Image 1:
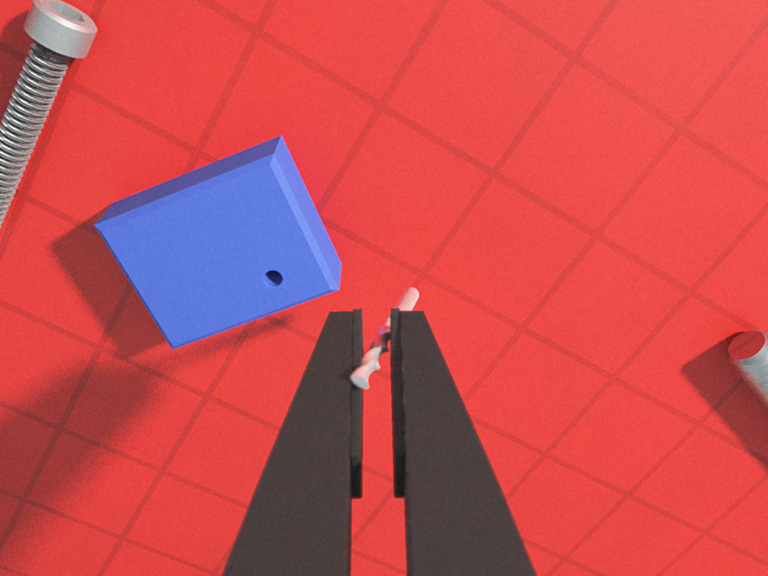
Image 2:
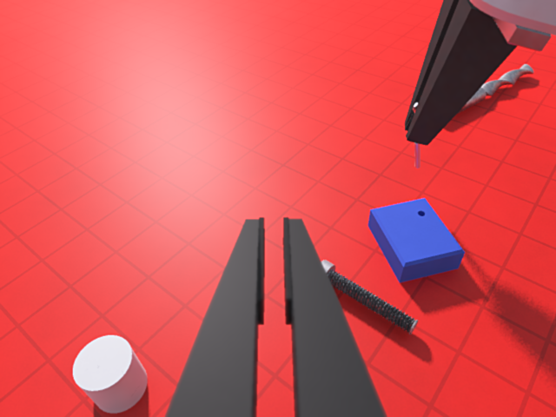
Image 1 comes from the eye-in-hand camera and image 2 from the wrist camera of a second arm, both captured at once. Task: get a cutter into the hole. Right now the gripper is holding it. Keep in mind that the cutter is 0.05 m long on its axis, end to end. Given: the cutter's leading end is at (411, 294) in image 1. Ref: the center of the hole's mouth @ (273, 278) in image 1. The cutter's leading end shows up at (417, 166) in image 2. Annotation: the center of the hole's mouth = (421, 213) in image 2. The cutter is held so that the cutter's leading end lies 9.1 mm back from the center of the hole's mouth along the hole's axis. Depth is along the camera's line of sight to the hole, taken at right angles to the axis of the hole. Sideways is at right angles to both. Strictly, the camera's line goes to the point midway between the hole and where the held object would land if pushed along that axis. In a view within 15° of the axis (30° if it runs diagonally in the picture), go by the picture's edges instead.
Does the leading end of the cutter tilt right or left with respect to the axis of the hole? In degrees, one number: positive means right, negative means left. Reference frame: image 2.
9
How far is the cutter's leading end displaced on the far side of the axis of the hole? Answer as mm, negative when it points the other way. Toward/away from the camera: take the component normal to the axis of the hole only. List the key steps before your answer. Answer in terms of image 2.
Image 2: leading end at (417, 166), hole at (421, 213)
Image 1: leading end at (411, 294), hole at (273, 278)
Let g be the gap along the axis, d the offset away from image 2's camera, and s the offset to the right in image 2
s ≈ -8.6 mm
In image 2 it looks 26.7 mm out along the axis: 0.72 g + 0.69 d + 0.02 s = 26.7
In image 1 it looks 29.0 mm across the axis (right is positive): 1.0 d + 0.04 s = 29.0
Solving: g = 9.2 mm, d = 29.3 mm
=> 29.3
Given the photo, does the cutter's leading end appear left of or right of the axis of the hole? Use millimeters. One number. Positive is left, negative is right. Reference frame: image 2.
8.6
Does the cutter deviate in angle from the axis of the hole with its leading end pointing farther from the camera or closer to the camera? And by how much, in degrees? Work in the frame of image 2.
Farther, 15°
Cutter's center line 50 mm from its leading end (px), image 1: (360, 381)
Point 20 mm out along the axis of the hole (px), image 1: (261, 323)
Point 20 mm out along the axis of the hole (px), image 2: (428, 187)
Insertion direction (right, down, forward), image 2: [0.05, 0.71, 0.70]
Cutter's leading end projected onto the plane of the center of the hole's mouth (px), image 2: (415, 178)
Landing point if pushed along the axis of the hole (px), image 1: (409, 274)
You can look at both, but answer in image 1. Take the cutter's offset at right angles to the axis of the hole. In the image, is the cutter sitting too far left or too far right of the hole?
Right
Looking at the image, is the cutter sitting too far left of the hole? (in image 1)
No
